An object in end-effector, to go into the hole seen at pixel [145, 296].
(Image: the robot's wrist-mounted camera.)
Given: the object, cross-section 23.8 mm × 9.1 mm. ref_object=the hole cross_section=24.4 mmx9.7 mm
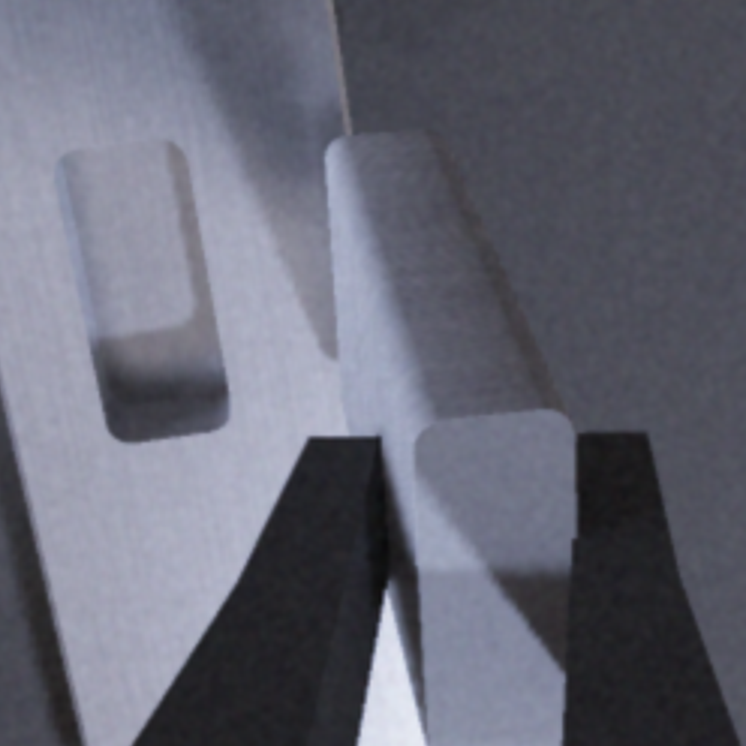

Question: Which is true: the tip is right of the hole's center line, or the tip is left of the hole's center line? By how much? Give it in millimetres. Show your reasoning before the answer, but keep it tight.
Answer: Tip at (394, 281), hole at (145, 296)
Gap along the axis ≈ 4.2 mm
Pushed straight in, it lands at (390, 260)
Its miss has a component of 246.4 px right
Scale that way ≈ 13.26 px/mm
Offset = 246.4 / 13.26 = 18.6 mm
Final answer: Right, 18.6 mm
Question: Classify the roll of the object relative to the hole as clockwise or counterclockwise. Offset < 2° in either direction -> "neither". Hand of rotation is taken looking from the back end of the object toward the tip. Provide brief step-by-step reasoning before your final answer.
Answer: Across its tip, its midline runs from (334, 286) to (454, 275)
Matched to the hole, that would run from (334, 290) to (454, 271)
So it's rolled about 4° clockwise
Final answer: Clockwise
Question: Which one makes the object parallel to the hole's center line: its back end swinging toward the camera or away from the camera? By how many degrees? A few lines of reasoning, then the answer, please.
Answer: If it were straight, the object would be seen about 23° from end-on
It's seen about 24° from end-on
Its back end leans 24 - 23 = 1° away from the camera, so its tip points toward the camera
Final answer: Toward, 1°
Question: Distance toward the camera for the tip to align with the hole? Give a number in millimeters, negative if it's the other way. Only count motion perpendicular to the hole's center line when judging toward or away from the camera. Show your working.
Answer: Tip at (394, 281), hole at (145, 296)
Gap along the axis ≈ 4.2 mm
Pushed straight in, it lands at (390, 260)
Its miss has a component of 17.2 px toward the camera
Scale that way ≈ 12.11 px/mm
Offset = 17.2 / 12.11 = 1.4 mm
Final answer: -1.4
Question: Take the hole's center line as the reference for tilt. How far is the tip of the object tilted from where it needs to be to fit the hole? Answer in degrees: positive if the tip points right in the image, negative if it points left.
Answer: -3°
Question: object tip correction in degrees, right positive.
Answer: 3
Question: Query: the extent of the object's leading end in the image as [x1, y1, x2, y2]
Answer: [323, 127, 460, 427]
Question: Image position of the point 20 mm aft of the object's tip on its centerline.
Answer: (432, 396)
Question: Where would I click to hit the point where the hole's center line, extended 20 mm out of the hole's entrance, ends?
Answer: (140, 408)
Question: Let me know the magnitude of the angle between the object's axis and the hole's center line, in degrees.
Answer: 3°
